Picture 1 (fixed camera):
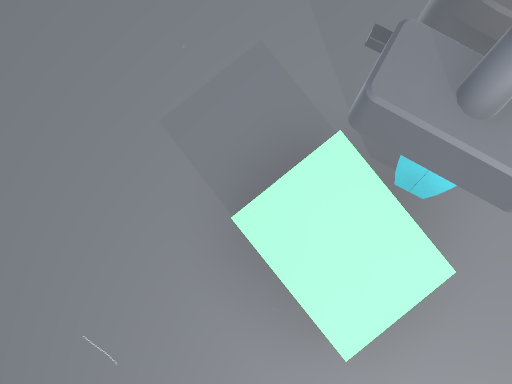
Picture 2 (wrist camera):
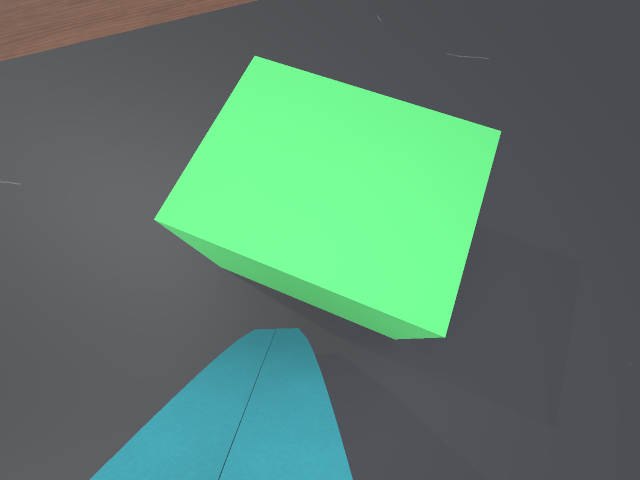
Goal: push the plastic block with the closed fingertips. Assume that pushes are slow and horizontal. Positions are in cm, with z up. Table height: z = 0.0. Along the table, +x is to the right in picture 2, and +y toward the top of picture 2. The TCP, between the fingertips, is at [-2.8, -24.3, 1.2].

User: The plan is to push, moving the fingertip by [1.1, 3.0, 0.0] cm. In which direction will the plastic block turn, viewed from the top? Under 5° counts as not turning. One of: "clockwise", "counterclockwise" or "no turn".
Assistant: no turn

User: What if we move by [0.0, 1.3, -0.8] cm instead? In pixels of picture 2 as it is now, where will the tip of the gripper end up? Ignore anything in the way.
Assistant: [282, 314]

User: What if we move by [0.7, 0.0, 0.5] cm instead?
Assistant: [297, 350]
